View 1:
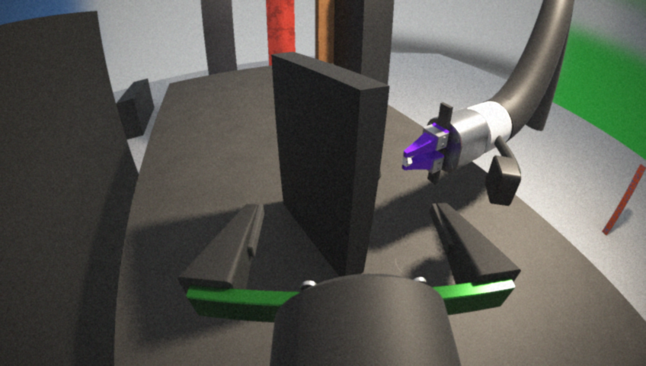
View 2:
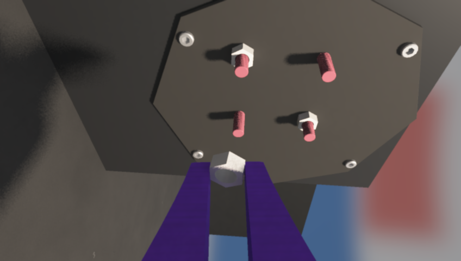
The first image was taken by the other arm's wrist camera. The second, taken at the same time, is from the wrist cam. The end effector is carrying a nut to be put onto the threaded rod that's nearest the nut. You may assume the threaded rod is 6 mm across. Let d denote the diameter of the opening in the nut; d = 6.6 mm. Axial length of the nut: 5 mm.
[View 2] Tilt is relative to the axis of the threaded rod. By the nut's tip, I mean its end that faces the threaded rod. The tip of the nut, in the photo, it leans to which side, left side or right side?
right
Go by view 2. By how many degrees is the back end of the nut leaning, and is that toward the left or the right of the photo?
7°, toward the left.
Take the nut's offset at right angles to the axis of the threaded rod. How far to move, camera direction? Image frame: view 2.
2.5 mm away from the camera.
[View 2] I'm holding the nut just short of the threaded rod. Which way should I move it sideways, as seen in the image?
Right.
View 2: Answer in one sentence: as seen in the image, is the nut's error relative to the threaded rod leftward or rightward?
Its error is leftward.
